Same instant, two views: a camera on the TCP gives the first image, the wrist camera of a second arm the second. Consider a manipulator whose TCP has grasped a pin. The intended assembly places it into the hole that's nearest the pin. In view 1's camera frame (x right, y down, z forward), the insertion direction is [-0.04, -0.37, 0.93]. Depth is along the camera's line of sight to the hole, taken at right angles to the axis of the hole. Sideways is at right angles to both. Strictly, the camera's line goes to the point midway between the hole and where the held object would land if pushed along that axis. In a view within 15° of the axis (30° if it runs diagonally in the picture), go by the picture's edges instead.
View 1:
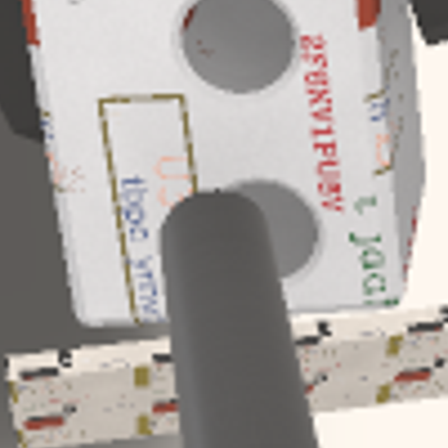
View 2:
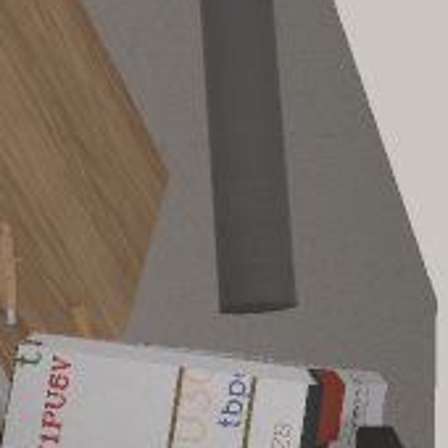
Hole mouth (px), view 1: [261, 235]
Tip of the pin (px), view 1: [214, 238]
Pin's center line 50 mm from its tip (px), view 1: [249, 441]
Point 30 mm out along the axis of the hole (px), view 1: [224, 338]
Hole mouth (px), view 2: [234, 354]
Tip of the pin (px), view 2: [258, 308]
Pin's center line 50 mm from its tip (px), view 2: [240, 45]
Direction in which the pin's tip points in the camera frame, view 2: [0.10, 0.97, -0.20]
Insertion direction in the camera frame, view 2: [-0.13, 0.98, -0.12]
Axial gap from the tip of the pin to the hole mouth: 8.8 mm
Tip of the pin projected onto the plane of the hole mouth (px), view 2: [251, 357]
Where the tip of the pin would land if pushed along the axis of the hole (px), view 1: [226, 211]

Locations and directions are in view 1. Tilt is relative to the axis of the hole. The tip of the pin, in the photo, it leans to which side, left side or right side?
left

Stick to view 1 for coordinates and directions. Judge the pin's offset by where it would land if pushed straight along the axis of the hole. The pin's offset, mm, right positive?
-5.5 mm

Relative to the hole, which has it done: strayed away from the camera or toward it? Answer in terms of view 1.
toward

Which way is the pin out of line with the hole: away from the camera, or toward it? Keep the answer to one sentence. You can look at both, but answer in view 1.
It is out of line toward the camera.
